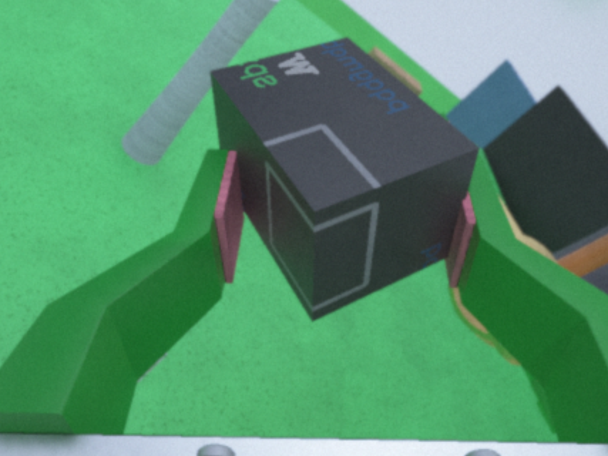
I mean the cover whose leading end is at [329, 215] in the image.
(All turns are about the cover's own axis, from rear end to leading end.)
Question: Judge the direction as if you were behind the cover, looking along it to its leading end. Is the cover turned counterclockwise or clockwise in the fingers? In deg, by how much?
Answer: 30° counterclockwise
